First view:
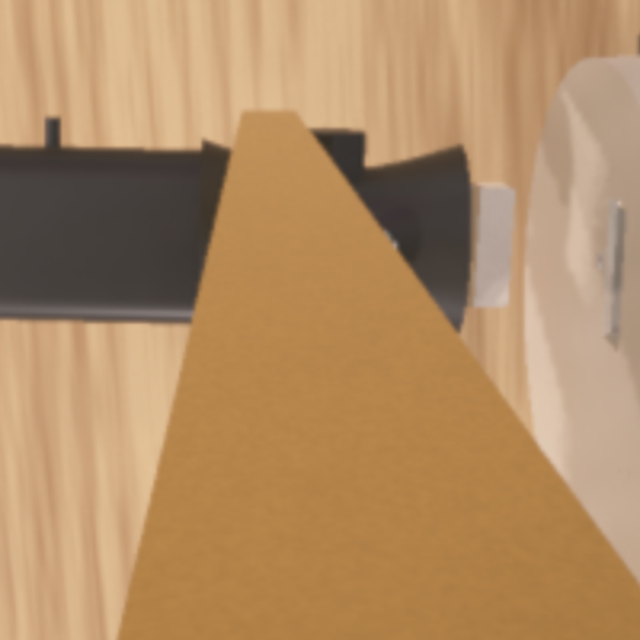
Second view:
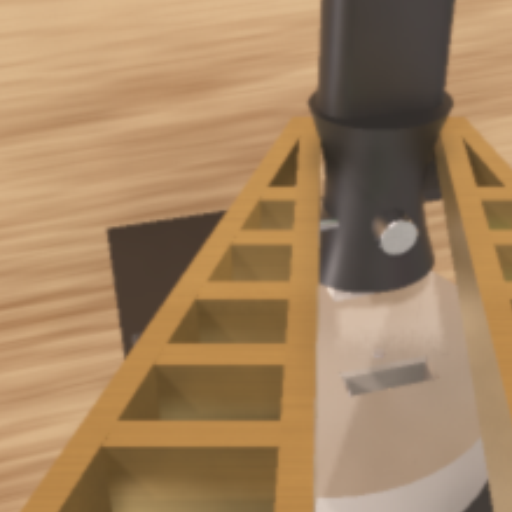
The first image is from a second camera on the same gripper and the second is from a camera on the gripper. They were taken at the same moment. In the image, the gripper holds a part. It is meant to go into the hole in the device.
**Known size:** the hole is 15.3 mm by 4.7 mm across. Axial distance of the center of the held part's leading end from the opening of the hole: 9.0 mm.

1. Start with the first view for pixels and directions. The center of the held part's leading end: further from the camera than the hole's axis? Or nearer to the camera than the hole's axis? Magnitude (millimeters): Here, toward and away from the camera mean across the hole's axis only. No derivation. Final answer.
Further, 14 mm
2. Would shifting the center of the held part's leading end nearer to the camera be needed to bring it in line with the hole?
Yes
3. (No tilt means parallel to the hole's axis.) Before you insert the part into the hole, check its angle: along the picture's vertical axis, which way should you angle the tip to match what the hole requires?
Up
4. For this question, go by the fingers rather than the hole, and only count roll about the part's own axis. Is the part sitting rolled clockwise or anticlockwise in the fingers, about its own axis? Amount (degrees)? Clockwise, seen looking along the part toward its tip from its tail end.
Anticlockwise, 20°
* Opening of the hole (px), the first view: [613, 274]
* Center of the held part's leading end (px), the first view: [507, 245]
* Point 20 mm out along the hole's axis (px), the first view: [438, 277]
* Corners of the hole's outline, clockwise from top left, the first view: [611, 204], [623, 213], [616, 345], [604, 332]
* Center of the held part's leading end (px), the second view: [366, 287]
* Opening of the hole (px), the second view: [389, 375]
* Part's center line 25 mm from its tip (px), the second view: [375, 171]
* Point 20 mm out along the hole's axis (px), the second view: [393, 285]
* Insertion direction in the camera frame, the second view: [0.00, 0.87, 0.49]
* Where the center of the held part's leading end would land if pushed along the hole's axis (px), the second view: [365, 325]
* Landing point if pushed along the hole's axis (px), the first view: [580, 243]
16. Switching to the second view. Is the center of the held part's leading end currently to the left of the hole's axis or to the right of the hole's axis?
Left
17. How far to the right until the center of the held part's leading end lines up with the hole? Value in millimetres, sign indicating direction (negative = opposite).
5
